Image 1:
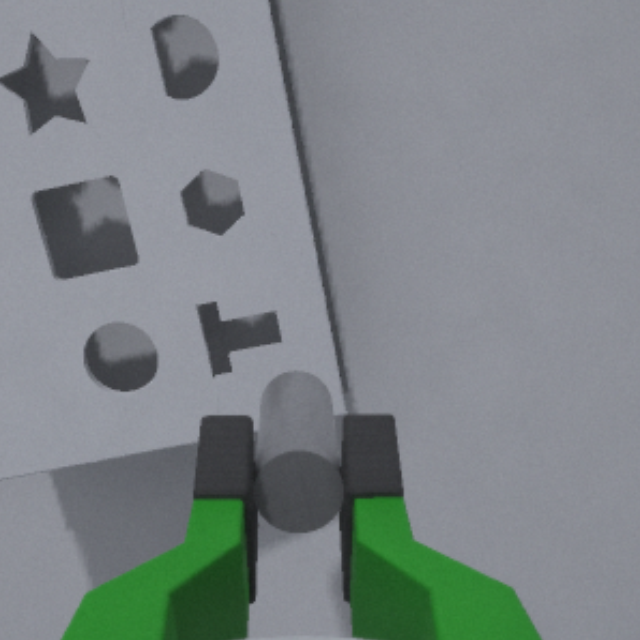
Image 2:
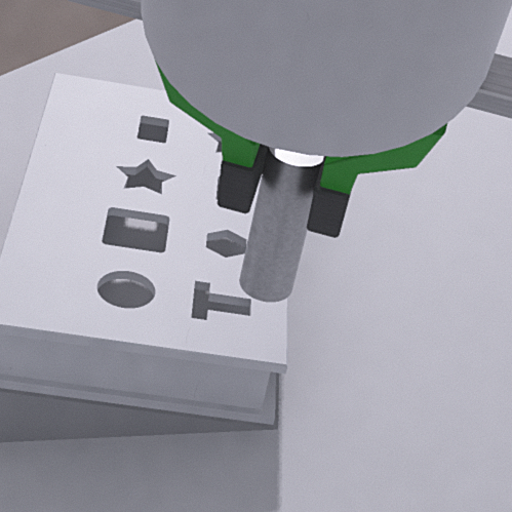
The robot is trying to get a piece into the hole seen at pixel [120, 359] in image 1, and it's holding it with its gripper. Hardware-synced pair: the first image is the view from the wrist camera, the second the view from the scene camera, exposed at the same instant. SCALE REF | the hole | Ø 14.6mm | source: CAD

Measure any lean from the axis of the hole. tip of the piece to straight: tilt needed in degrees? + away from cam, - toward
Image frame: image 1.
+2°
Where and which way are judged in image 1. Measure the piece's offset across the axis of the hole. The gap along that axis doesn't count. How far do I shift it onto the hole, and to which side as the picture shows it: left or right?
33.7 mm to the left
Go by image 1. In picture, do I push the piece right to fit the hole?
No
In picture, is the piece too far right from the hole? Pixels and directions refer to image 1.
Yes
